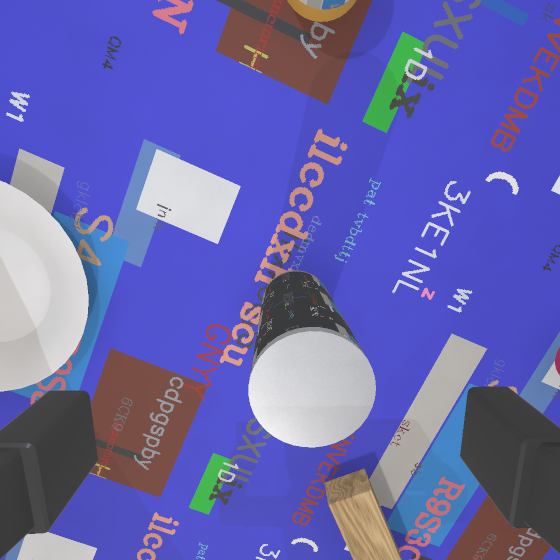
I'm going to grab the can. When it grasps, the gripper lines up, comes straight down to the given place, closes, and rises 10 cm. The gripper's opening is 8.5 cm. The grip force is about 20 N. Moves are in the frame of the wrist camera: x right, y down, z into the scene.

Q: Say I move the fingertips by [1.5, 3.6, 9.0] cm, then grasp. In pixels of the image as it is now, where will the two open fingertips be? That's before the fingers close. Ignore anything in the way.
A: [224, 421] and [397, 419]

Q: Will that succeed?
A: No
